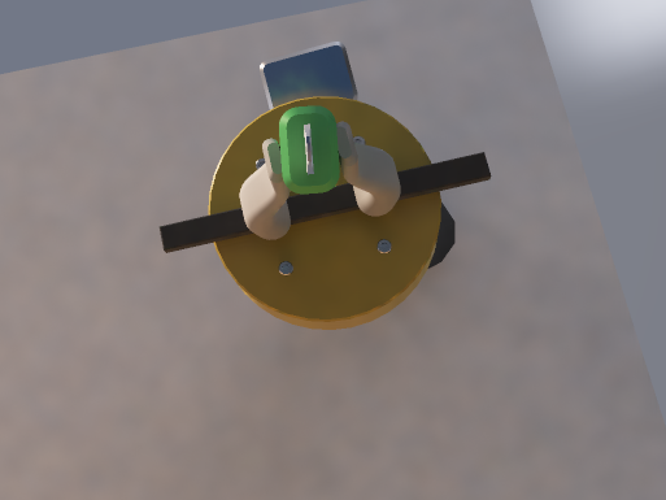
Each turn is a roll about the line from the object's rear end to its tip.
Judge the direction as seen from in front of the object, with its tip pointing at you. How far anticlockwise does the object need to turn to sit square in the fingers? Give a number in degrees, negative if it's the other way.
9
